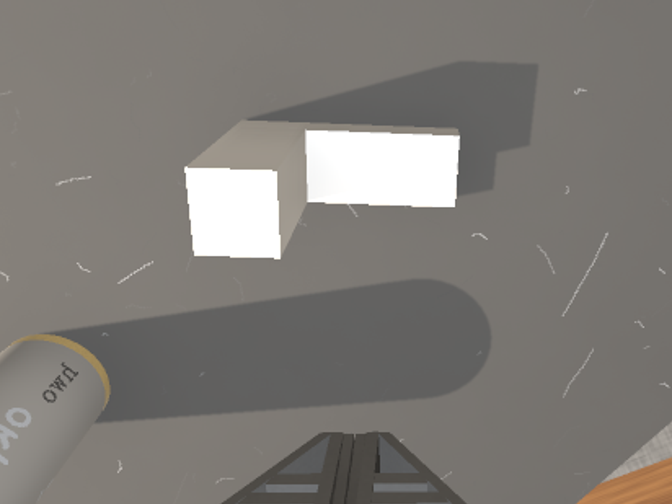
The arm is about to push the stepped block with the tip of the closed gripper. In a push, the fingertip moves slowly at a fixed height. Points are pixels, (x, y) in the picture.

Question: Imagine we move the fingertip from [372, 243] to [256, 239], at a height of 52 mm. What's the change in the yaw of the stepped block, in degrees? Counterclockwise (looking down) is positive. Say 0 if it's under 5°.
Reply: -26
